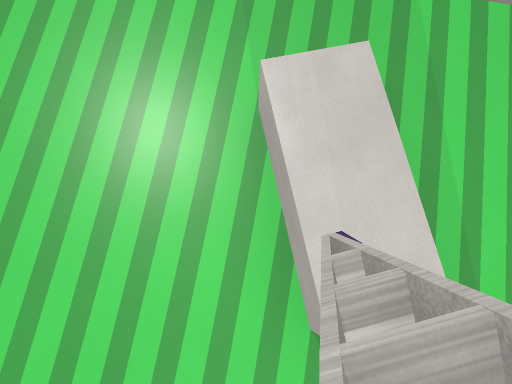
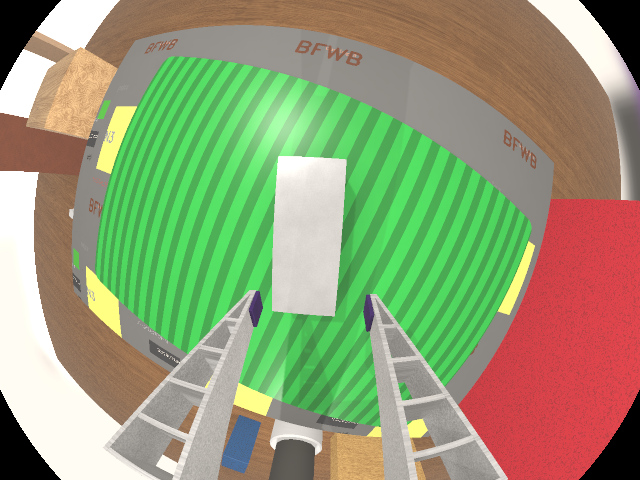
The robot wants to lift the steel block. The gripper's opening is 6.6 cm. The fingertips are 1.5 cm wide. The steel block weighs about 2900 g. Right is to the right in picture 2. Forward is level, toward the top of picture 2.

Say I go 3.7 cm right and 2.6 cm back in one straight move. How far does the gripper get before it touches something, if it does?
All the way
